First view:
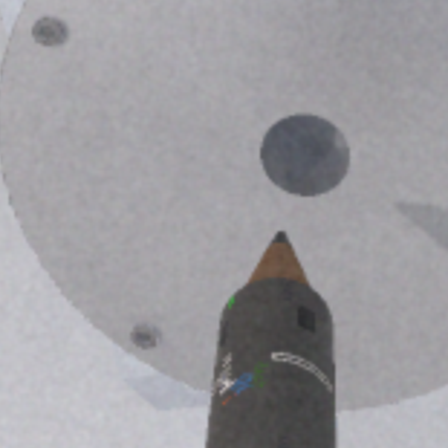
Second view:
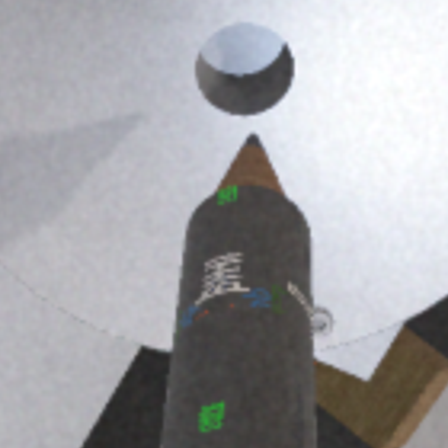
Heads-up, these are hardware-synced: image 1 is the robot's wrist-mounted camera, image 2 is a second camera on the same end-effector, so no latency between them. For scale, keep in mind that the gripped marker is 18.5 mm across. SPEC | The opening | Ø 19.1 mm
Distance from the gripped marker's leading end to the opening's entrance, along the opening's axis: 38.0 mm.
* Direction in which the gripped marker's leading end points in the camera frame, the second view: [0.00, -0.67, 0.74]
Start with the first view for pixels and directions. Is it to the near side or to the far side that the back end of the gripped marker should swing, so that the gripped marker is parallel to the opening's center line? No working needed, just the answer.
Far side
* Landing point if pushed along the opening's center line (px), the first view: (305, 156)
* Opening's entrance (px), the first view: (305, 155)
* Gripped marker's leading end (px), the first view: (280, 235)
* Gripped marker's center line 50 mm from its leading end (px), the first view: (274, 378)
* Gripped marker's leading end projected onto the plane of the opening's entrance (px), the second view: (244, 69)
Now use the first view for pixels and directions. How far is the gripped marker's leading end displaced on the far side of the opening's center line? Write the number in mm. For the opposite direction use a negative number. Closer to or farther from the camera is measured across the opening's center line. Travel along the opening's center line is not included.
0
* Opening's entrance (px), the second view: (244, 69)
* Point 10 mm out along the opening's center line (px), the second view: (247, 86)
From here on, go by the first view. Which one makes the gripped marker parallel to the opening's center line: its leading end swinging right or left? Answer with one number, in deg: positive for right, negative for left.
6
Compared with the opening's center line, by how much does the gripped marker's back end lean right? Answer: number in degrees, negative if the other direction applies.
6
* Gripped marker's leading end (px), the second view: (253, 137)
